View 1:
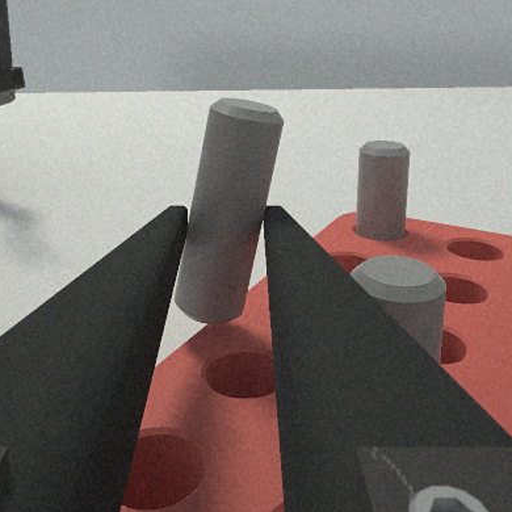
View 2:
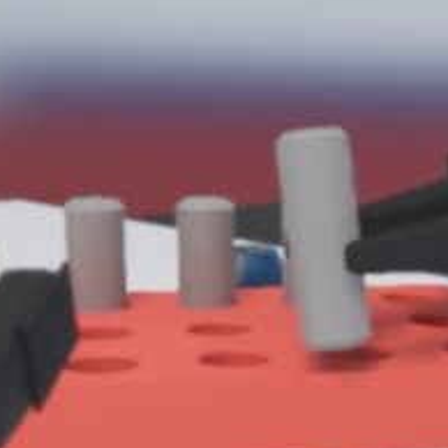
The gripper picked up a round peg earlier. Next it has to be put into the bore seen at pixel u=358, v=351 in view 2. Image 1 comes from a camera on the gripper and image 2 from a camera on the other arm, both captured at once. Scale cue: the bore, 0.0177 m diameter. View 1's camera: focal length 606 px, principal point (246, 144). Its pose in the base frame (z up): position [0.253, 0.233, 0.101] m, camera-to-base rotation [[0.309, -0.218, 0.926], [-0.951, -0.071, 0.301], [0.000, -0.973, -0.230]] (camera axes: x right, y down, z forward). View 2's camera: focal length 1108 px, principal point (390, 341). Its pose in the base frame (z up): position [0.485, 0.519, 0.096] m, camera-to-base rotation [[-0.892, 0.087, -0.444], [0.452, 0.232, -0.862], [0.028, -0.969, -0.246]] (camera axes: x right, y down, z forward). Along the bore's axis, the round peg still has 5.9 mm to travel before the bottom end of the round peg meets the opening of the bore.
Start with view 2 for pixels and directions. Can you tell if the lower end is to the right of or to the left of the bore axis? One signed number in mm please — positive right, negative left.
-5
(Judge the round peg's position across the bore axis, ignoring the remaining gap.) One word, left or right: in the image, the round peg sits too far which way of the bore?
left
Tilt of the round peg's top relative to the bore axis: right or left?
Left
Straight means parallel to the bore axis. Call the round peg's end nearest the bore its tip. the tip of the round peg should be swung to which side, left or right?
left
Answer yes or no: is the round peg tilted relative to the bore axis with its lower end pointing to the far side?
No
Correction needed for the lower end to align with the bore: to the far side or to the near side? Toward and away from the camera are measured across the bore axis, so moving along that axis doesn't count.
Far side
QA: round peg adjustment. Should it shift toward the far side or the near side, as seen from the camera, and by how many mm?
Far side, 18 mm
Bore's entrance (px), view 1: (245, 370)
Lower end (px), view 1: (207, 310)
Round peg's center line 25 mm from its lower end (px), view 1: (226, 214)
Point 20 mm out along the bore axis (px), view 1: (245, 287)
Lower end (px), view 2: (337, 346)
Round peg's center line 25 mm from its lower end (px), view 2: (324, 243)
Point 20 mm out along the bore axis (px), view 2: (360, 275)
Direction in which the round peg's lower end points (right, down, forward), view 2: [0.12, 0.99, 0.12]
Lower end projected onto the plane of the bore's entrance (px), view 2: (337, 370)
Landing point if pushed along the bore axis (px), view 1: (207, 332)
